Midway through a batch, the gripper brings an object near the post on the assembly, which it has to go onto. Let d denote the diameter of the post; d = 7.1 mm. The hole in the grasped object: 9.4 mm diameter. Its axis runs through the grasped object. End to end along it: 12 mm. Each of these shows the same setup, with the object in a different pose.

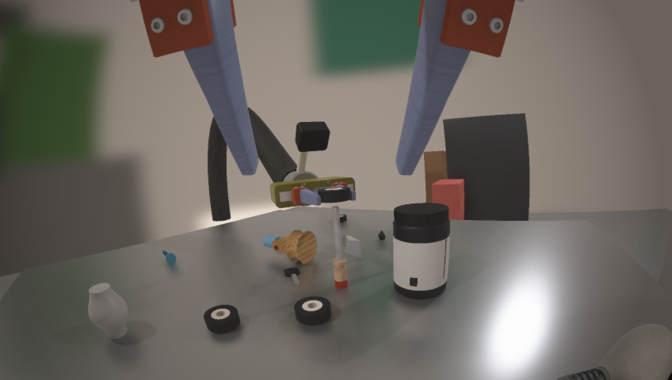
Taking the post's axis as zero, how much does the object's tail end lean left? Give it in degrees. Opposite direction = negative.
0
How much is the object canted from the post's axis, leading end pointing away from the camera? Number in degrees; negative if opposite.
0
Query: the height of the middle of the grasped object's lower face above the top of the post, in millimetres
7.2 mm

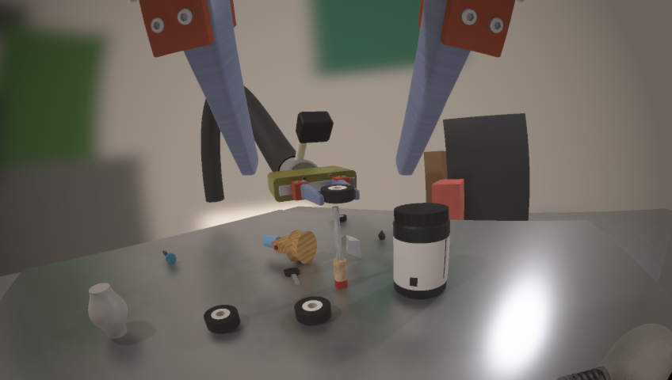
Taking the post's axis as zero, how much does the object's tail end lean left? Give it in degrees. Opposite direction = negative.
-2
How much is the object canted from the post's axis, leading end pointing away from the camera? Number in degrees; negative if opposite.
6
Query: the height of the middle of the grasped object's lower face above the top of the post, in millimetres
9.3 mm

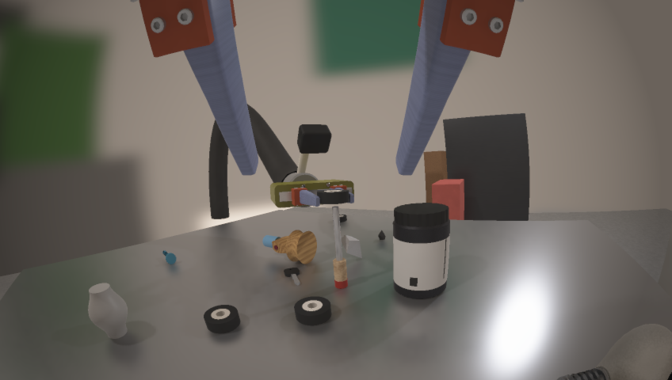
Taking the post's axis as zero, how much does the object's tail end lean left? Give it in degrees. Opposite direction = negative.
-3
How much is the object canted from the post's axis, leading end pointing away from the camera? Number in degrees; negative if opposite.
-1
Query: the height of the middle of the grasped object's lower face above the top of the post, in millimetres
4.5 mm

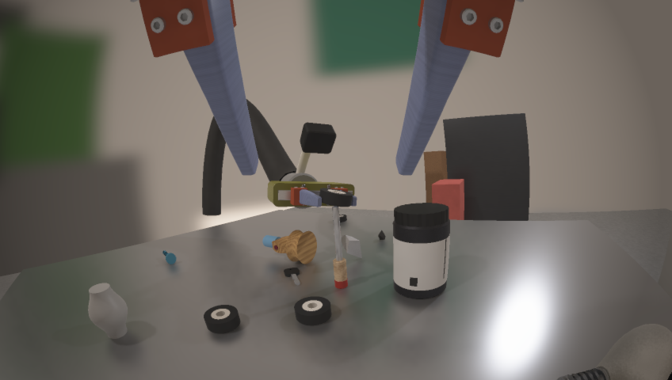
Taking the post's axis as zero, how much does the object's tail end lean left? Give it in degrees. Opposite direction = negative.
-15
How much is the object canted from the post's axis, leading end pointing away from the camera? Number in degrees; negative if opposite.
1
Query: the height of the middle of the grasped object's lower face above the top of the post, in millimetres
5.0 mm

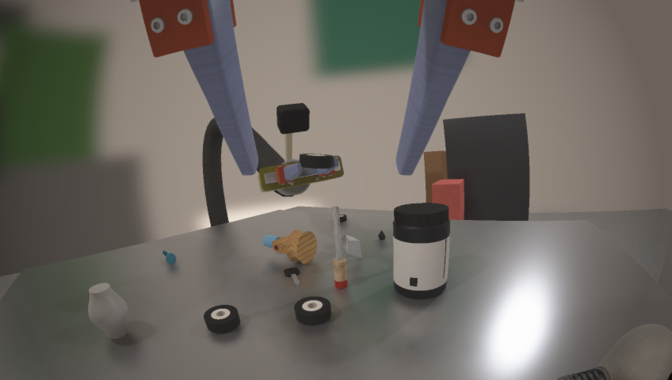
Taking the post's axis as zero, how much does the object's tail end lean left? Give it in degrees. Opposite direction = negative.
-8
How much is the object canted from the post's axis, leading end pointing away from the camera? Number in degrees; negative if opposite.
6
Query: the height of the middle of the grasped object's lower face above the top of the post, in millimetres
44.2 mm

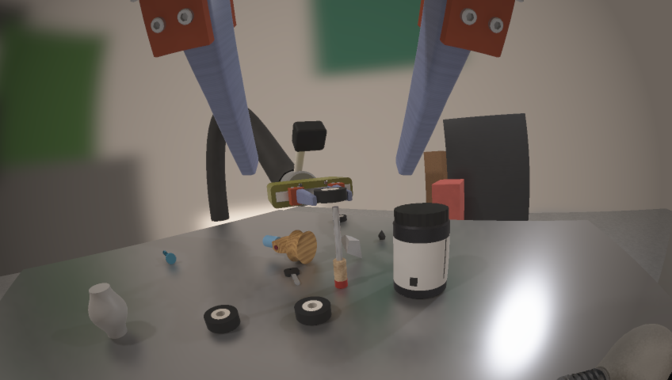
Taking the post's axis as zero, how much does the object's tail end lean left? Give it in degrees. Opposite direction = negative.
0
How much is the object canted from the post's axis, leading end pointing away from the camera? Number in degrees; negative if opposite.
0
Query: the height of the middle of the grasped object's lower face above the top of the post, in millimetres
7.7 mm

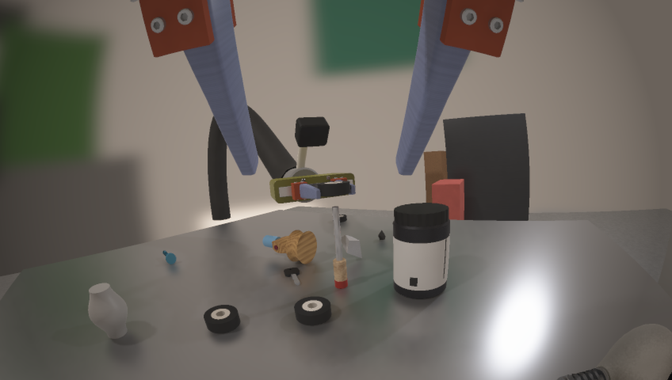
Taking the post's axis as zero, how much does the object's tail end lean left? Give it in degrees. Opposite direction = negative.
0
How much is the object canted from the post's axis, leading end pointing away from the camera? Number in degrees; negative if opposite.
0
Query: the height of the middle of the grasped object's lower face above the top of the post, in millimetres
13.8 mm

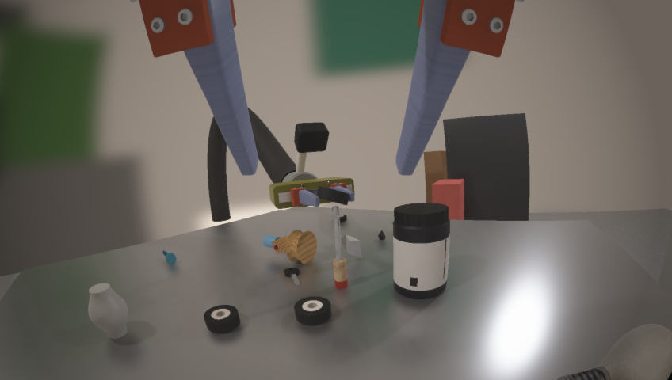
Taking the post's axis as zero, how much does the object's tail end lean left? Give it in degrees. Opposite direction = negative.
-20
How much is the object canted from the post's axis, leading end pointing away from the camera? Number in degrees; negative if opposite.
-9
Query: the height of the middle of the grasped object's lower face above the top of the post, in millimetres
6.2 mm
